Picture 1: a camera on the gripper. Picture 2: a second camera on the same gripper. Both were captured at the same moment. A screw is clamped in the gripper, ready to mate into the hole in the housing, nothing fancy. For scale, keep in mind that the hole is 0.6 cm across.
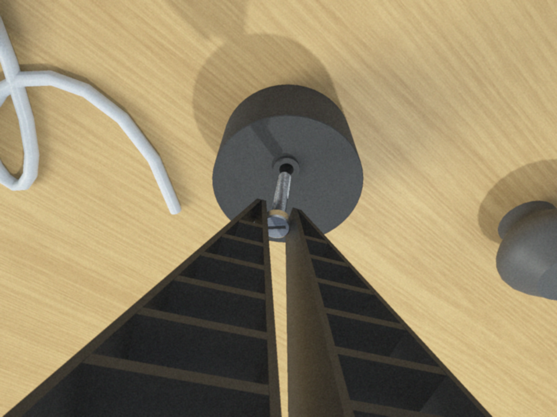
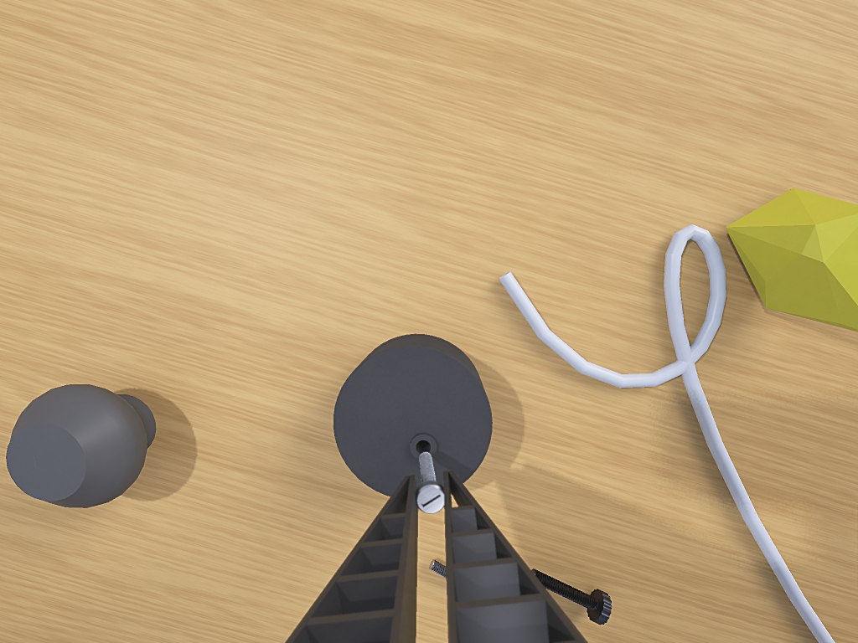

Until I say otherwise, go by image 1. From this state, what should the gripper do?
Tilt the screw's tail end 5° to the right, pivoting on its tip. Shift the screw 0.7 mm to the right and 1.3 mm away from the viewer. Then push it straight in.
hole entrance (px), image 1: x=286, y=169
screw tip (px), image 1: x=284, y=177
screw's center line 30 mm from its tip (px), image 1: x=276, y=223
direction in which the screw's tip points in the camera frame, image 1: [0.10, -0.57, 0.82]
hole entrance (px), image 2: x=423, y=447
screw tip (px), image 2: x=425, y=457
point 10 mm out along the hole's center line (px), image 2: x=422, y=457
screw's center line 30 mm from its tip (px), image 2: x=430, y=496
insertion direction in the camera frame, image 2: [0.03, -0.11, 0.99]
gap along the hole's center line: 7.9 mm
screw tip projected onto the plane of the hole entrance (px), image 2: x=426, y=449
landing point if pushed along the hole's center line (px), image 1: x=284, y=166
